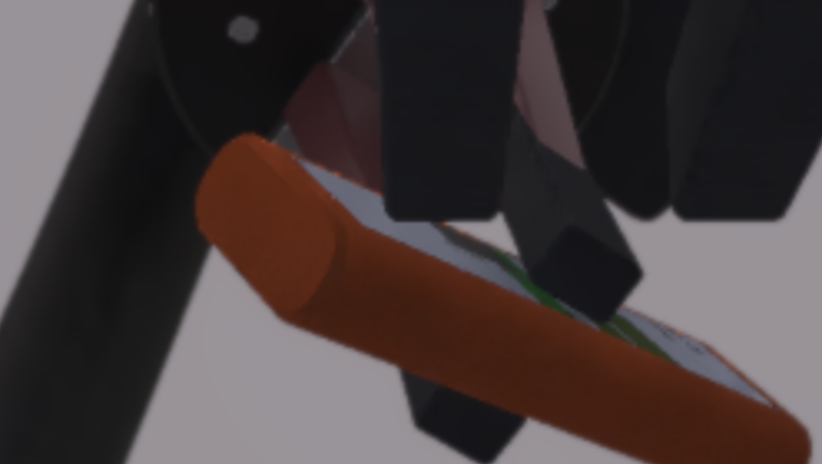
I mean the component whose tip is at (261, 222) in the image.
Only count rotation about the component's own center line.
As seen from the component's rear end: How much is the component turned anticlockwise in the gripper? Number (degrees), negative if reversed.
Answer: -8
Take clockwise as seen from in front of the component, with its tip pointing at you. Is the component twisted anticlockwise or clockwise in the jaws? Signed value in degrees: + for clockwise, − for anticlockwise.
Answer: -8
